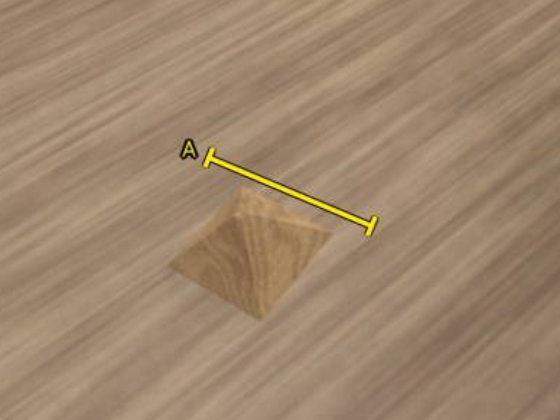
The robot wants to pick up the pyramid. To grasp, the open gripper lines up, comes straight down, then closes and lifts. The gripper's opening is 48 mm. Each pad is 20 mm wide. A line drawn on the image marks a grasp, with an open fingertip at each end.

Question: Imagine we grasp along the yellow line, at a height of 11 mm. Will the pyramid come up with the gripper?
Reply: No.
